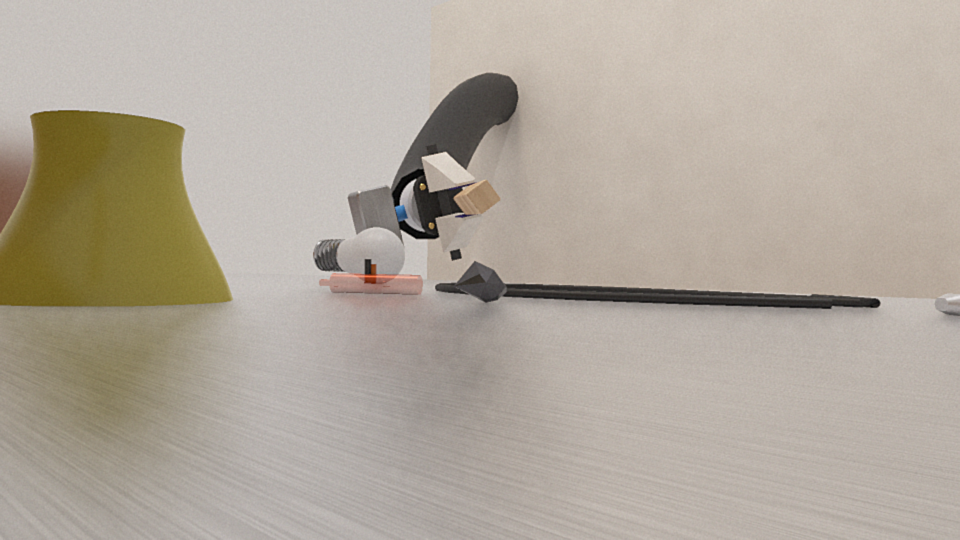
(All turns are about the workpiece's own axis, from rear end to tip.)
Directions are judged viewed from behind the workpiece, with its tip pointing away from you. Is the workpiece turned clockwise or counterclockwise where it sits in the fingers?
clockwise

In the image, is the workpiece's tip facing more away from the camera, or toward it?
toward
